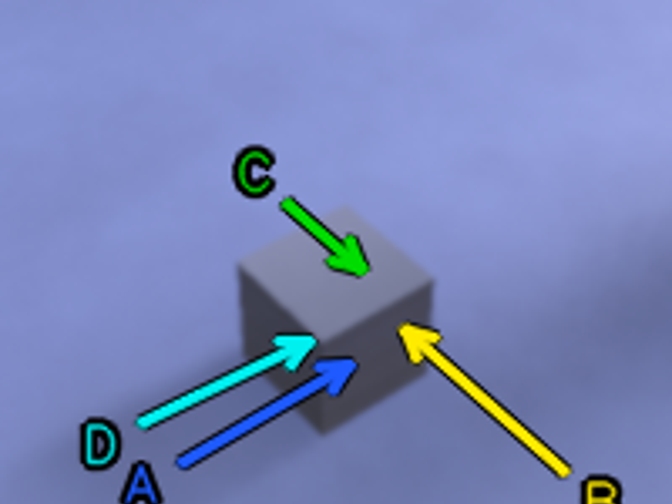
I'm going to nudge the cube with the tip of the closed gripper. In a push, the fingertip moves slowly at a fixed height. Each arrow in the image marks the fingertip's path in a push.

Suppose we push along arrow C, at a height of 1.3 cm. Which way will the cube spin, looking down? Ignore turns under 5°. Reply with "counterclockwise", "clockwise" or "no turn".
clockwise
